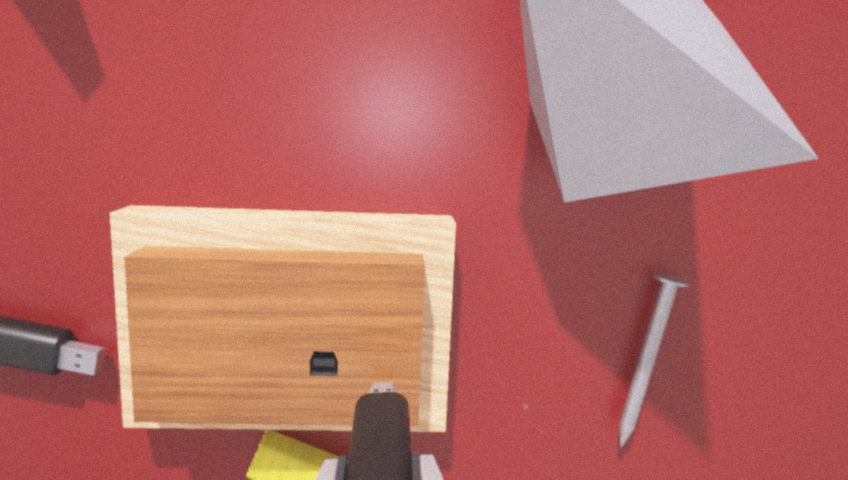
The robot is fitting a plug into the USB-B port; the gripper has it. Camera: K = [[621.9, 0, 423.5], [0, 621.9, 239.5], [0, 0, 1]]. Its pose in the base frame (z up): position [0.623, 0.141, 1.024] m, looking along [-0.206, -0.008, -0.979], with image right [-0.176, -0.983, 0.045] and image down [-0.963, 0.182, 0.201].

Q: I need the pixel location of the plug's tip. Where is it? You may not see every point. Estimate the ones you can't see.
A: (383,393)
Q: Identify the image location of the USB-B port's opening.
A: (323,363)
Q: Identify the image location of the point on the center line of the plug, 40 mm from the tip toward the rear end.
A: (379,470)
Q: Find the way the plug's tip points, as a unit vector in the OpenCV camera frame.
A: [-0.05, -0.20, 0.98]
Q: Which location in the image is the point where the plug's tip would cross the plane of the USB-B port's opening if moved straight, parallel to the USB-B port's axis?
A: (383,383)
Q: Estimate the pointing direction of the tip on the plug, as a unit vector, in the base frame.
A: [0.00, 0.00, -1.00]
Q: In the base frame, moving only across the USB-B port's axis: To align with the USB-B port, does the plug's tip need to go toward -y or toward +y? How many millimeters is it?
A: +y, 16.4 mm
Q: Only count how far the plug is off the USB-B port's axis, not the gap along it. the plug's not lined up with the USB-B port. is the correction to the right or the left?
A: to the left
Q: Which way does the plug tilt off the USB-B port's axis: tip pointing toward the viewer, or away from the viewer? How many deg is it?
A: 0 deg
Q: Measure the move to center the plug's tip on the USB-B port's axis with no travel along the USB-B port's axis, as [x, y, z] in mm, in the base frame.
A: [9.7, 16.4, 0.0]
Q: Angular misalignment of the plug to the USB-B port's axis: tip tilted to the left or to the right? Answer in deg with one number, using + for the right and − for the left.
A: 0
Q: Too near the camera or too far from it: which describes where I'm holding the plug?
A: Too far from it.
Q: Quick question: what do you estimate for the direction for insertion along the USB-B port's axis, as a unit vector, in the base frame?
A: [0.00, 0.00, -1.00]
